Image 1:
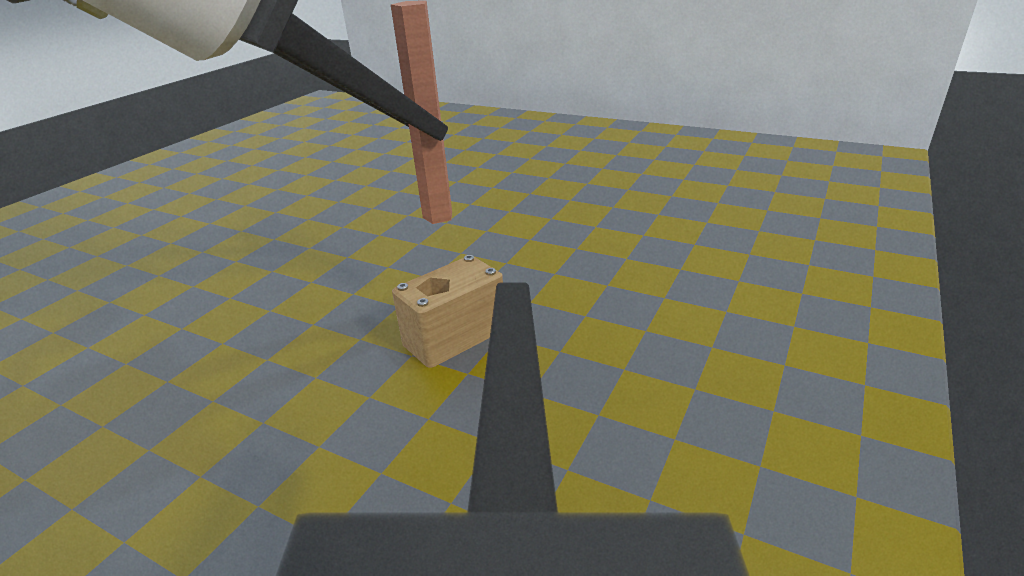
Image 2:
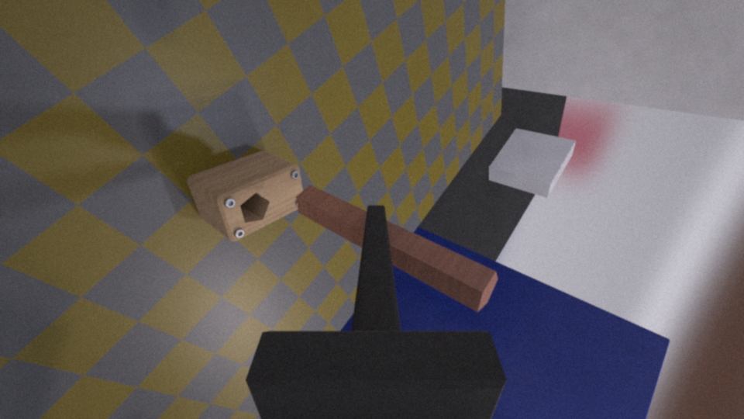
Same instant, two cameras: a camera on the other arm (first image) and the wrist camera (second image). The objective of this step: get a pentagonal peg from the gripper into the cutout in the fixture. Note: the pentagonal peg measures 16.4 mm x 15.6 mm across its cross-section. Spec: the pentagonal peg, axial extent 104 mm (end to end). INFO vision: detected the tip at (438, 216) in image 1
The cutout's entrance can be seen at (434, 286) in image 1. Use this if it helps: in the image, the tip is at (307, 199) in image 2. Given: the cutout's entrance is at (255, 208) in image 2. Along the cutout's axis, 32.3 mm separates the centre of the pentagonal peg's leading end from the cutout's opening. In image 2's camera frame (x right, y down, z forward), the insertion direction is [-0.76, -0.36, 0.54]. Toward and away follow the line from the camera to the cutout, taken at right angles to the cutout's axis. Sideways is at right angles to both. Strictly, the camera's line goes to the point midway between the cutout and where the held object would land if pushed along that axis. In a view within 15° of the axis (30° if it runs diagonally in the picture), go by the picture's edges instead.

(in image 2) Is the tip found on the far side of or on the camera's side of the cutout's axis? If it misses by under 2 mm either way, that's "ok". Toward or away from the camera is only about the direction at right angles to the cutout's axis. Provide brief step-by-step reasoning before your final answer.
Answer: Image 2: tip at (307, 199), cutout at (255, 208)
Image 1: tip at (438, 216), cutout at (434, 286)
Let g be the gap along the axis, d the offset away from image 2's camera, and s the offset downward in image 2
s ≈ -18.7 mm
In image 2 it looks 19.8 mm out along the axis: 0.62 g + 0.78 d + 0.06 s = 19.8
In image 1 it looks 36.4 mm out along the axis: 0.85 g - 0.19 d - 0.49 s = 36.4
Solving: g = 32.3 mm, d = 1.1 mm
Answer: ok
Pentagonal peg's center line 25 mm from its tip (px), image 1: (432, 172)
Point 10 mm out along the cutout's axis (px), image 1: (431, 270)
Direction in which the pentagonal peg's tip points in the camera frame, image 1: [0.06, 0.83, 0.55]
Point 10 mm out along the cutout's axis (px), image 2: (264, 214)
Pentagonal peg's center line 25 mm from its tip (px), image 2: (339, 216)
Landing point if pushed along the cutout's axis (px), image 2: (273, 182)
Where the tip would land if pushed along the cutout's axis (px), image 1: (445, 268)
